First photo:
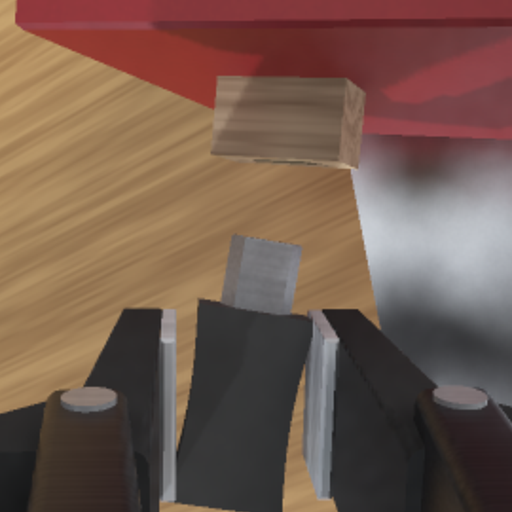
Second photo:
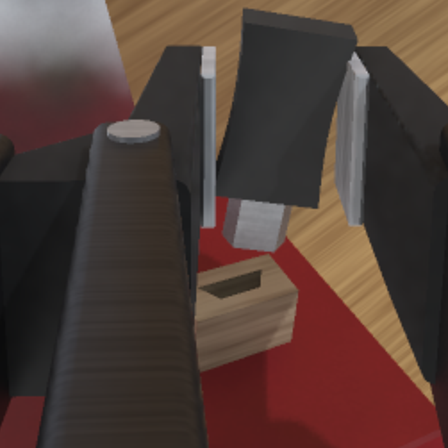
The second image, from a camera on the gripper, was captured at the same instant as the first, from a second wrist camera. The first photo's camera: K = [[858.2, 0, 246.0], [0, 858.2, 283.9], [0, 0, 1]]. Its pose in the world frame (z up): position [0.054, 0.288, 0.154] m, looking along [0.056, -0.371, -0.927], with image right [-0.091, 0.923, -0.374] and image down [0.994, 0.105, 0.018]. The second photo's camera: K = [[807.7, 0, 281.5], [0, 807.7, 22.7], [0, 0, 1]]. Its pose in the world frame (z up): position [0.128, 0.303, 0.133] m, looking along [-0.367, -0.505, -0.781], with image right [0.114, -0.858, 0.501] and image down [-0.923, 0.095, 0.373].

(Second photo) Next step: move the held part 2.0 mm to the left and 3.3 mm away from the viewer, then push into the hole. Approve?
No. Swing the held part's rear end 4 degrees to the left and 2 degrees toward the viewer, pivoting on its tip. Roll it 27 degrees anticlockwise, as seen from its rear end. Then make that move, and slide it straight in.

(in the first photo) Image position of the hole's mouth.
x=285, y=161

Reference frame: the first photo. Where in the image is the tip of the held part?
x=268, y=240

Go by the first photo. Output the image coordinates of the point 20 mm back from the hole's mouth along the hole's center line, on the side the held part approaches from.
x=271, y=311

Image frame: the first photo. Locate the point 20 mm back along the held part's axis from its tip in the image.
x=242, y=391

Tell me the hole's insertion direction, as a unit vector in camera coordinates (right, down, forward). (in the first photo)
[0.09, -0.99, -0.06]

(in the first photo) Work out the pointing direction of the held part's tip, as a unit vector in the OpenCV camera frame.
[0.17, -0.98, -0.08]

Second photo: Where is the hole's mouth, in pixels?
x=235, y=285

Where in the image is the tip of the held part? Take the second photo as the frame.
x=253, y=244

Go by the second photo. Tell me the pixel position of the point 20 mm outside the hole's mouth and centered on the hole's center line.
x=247, y=175

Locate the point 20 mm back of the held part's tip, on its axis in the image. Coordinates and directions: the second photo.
x=278, y=124

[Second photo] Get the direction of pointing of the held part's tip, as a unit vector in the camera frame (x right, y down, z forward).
[-0.19, 0.93, 0.33]

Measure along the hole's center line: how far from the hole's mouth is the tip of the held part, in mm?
10.5 mm

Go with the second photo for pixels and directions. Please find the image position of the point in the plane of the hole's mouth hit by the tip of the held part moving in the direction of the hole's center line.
x=246, y=301

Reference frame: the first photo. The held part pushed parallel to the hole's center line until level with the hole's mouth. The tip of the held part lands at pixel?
x=276, y=158

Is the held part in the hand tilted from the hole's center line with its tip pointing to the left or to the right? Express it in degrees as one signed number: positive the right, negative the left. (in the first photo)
5

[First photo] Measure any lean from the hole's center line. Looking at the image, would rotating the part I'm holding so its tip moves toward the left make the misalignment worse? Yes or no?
No
